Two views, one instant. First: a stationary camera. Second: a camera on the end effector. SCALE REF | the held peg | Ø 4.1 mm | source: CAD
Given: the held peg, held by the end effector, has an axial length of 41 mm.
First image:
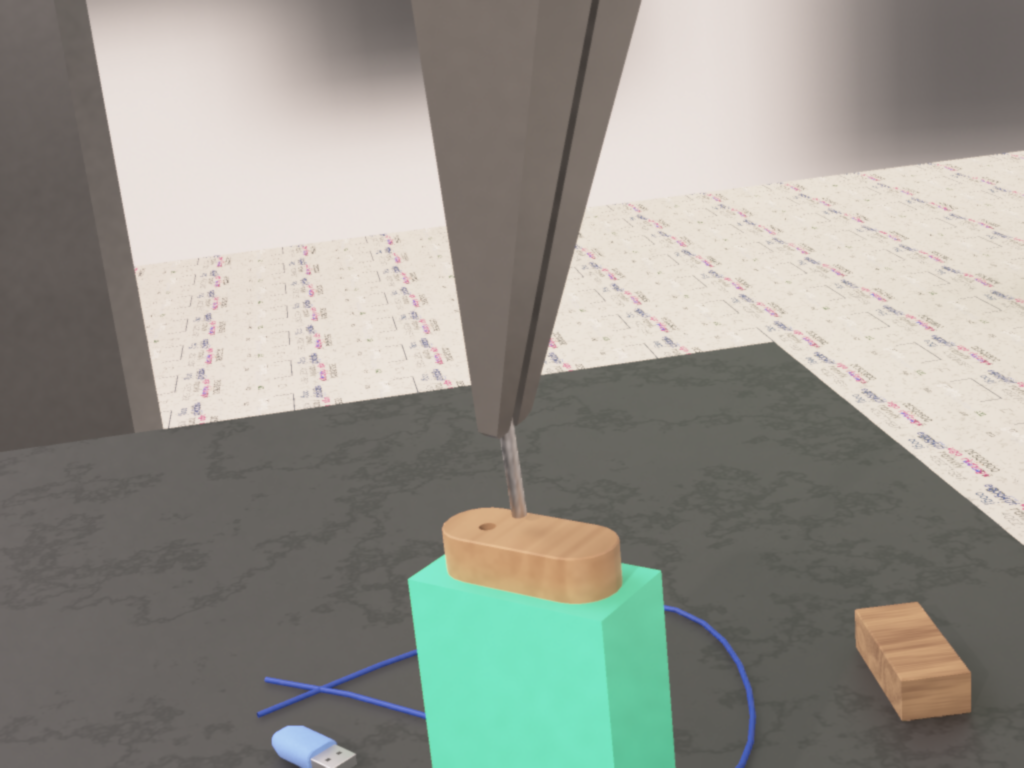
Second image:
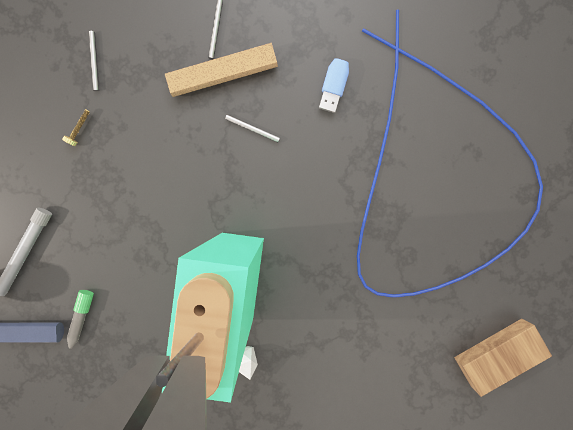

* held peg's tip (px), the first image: (519, 514)
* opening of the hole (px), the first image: (487, 526)
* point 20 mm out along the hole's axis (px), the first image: (479, 457)
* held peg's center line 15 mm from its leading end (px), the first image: (511, 463)
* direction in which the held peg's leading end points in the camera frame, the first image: [0.14, 0.92, 0.37]
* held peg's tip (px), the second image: (198, 337)
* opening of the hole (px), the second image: (199, 310)
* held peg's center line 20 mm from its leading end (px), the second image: (183, 355)
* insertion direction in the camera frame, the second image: [0.00, -0.05, 1.00]
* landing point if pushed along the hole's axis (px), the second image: (200, 334)
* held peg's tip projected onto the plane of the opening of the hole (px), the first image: (521, 529)
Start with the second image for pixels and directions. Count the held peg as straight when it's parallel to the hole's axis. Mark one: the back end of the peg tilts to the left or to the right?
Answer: left
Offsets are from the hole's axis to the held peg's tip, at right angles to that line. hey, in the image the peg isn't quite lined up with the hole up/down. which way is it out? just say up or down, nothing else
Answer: down
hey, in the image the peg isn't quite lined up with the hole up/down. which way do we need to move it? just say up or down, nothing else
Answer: up
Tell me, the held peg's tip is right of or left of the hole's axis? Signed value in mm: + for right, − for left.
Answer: +1
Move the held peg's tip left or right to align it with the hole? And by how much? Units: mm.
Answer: 1 mm left
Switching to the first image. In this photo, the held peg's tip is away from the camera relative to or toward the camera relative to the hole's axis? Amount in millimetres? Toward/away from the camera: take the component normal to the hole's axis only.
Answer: 4 mm toward
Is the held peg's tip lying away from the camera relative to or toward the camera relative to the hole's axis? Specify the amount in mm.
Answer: 4 mm toward
